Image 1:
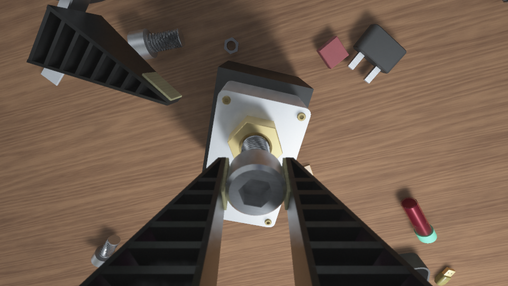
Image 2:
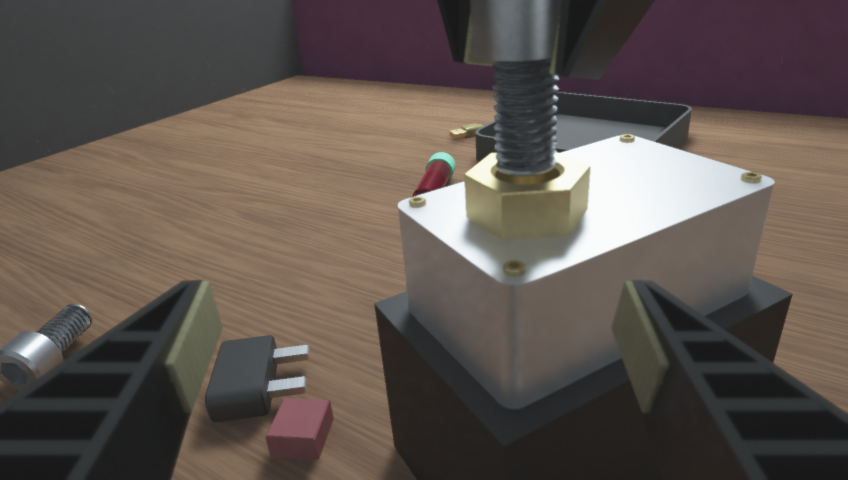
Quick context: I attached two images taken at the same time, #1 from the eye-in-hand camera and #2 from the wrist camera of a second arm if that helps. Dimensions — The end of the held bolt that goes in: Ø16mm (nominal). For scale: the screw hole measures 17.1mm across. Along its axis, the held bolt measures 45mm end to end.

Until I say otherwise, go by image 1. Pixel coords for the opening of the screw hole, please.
[255, 147]

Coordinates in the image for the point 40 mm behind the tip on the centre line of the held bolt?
[255, 186]

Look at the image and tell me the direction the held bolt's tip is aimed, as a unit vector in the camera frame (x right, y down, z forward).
[-0.01, -0.39, 0.92]

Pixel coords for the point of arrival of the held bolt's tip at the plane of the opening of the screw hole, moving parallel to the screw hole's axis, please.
[255, 146]

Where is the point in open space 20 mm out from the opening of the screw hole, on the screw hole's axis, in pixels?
[255, 164]

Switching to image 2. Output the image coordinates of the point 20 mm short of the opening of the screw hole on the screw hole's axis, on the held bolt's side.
[528, 93]

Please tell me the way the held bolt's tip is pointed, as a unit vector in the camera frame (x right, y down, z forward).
[0.09, 0.87, 0.48]

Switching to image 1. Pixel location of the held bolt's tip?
[255, 147]

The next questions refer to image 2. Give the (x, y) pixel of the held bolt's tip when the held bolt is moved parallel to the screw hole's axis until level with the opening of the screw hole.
[525, 170]

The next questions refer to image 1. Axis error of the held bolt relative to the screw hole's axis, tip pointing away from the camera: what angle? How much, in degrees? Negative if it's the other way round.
+1

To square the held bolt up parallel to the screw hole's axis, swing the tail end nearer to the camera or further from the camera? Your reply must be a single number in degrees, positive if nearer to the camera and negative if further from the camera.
-1

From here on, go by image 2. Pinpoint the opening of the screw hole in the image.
[527, 169]

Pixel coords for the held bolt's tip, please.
[525, 165]

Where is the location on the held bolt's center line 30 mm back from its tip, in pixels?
[525, 46]

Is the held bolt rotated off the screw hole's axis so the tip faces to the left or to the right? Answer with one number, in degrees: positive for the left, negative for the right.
-1
